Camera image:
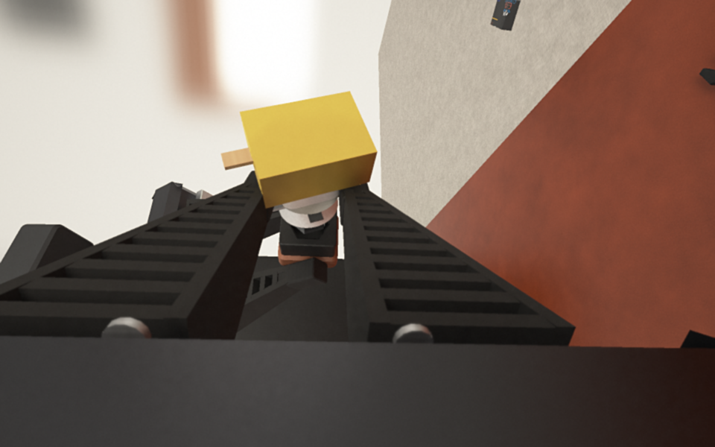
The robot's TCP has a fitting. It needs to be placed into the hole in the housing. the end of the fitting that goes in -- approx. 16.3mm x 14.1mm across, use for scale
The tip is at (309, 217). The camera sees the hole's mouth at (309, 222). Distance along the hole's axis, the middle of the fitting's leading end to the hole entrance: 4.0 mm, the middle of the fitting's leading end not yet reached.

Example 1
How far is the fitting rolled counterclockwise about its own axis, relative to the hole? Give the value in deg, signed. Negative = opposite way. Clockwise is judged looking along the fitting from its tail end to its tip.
20
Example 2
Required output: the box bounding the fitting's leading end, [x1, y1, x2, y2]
[291, 202, 326, 233]
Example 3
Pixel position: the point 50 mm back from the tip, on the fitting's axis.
(308, 143)
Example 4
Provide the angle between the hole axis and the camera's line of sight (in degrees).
26°
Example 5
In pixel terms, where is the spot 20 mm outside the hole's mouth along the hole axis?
(308, 199)
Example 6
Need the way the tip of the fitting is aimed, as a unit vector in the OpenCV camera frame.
[-0.11, 0.44, 0.89]
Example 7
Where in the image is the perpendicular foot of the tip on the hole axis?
(309, 217)
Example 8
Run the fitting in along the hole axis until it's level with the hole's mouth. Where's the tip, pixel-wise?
(309, 221)
